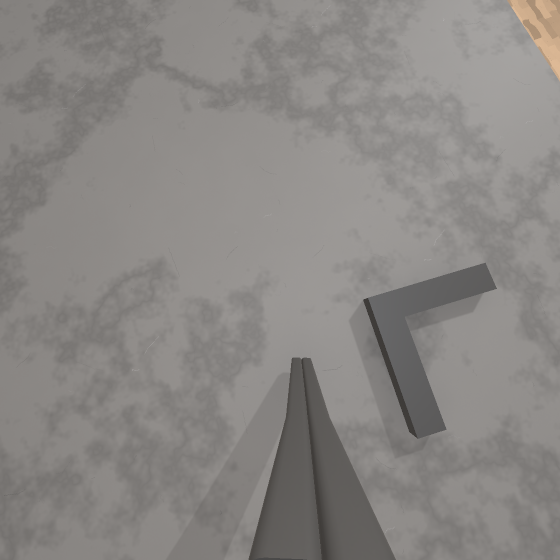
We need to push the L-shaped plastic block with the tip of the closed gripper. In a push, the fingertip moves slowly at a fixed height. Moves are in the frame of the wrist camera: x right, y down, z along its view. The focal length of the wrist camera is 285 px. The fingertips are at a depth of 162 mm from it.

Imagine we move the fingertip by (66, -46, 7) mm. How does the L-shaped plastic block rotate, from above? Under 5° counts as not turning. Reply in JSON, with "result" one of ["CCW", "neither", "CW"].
{"result": "CW"}

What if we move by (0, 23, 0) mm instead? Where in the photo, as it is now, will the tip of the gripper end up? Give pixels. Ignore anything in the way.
(301, 405)

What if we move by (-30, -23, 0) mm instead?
(247, 324)
